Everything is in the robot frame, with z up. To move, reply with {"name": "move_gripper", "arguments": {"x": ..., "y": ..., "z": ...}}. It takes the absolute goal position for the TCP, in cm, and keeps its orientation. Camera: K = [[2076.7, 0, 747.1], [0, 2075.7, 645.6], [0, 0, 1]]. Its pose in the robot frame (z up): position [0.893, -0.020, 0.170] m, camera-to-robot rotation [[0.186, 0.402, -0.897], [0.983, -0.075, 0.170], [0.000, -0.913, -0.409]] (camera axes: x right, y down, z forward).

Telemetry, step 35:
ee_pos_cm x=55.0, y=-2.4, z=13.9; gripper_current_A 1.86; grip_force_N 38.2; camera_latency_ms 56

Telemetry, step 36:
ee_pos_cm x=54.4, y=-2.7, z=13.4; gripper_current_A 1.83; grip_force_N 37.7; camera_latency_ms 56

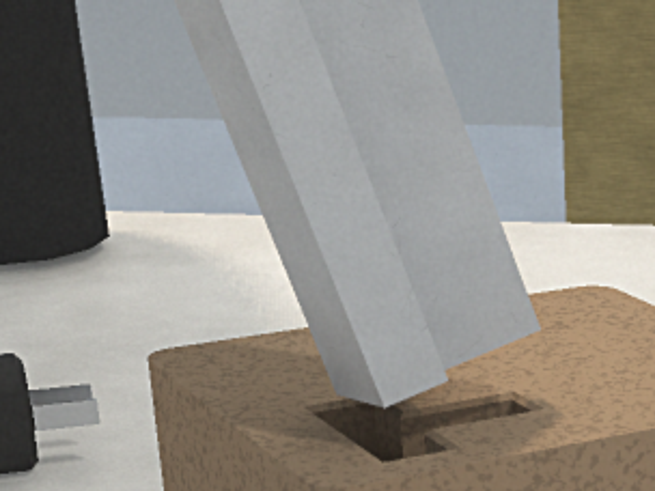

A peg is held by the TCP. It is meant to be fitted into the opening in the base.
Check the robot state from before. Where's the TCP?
x=54.4, y=-2.7, z=13.4
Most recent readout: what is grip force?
37.7 N
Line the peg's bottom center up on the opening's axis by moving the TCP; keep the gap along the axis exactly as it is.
{"name": "move_gripper", "arguments": {"x": 54.6, "y": -2.9, "z": 13.4}}
